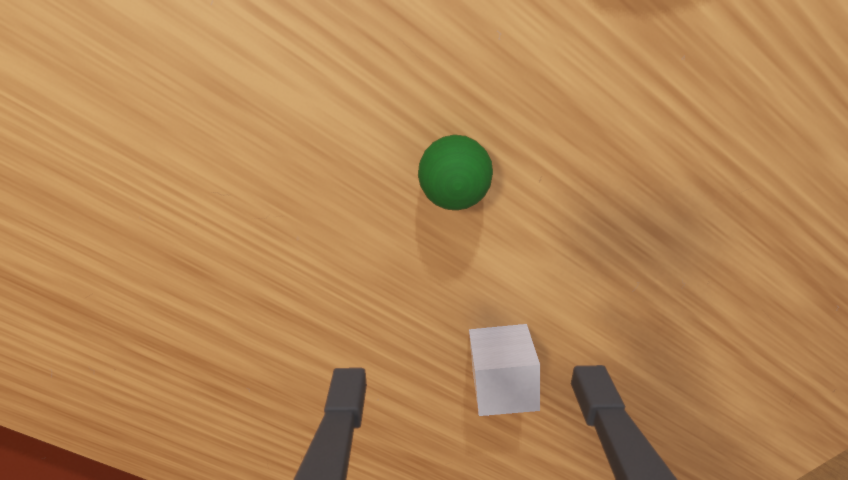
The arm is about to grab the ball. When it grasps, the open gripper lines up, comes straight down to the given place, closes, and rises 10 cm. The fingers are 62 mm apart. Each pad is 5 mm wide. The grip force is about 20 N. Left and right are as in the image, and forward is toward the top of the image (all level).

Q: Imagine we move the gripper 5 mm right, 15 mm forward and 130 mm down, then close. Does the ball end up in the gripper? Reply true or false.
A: true
